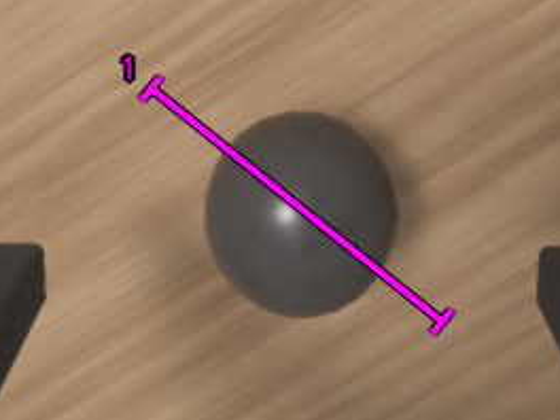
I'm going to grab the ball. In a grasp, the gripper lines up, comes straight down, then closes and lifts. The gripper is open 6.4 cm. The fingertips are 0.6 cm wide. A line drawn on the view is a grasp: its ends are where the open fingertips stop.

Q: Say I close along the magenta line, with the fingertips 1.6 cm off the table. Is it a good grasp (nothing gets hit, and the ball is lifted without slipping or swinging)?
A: Yes.
